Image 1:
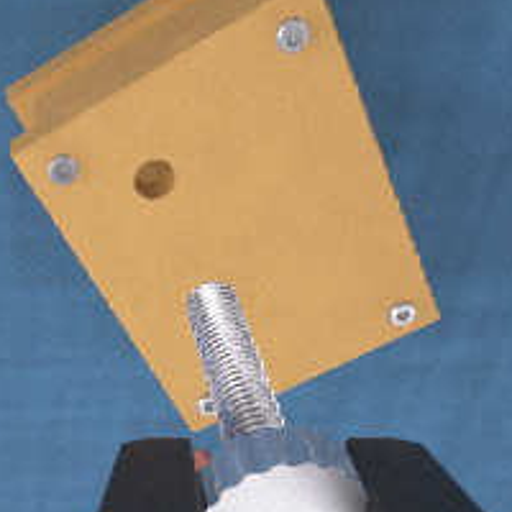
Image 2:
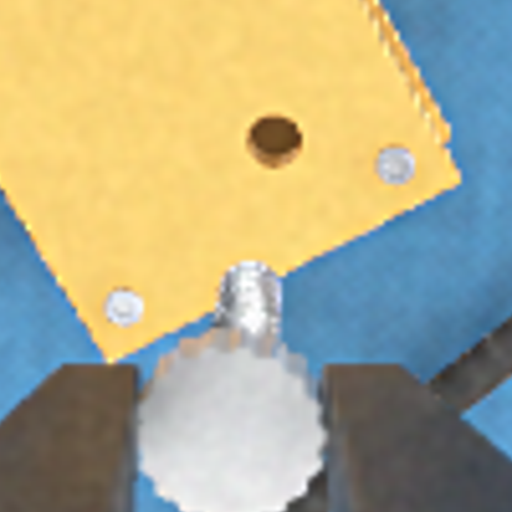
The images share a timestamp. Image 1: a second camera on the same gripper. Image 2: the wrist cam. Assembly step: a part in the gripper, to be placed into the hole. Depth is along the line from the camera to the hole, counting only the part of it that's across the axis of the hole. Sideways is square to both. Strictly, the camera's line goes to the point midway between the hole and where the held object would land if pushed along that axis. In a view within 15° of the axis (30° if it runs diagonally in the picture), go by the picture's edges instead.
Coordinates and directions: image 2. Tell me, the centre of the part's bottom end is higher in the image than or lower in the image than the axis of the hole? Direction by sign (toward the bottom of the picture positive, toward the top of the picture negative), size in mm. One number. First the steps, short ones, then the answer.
Leading end at [250, 289], hole at [274, 141]
Gap along the axis ≈ 39.7 mm
Pushed straight in, it lands at [269, 177]
Its miss has a component of 36.2 px toward the bottom of the picture
Scale that way ≈ 8.6 px/mm
Offset = 36.2 / 8.6 = 4.2 mm
Final answer: +4.2

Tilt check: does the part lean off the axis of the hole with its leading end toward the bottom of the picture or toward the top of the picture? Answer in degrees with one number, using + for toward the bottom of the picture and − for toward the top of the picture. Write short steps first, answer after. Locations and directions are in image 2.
Leading end at [250, 289]
30 mm back along its center line: [232, 414]
If it were straight, that would be at [230, 414]
The difference has a component of 0.0 px toward the top of the picture
At about 12.02 px/mm, that's 0.0 / 12.02 = 0.0 mm
Its back end leans asin(0.0 / 30) = 0° that way
Final answer: 0
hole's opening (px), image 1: [154, 179]
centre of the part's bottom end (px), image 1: [211, 302]
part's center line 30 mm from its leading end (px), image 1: [271, 487]
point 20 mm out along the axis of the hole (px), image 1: [176, 248]
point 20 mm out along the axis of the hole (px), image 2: [266, 188]
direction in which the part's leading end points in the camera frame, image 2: [0.07, -0.35, 0.93]
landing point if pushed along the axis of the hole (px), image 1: [160, 152]
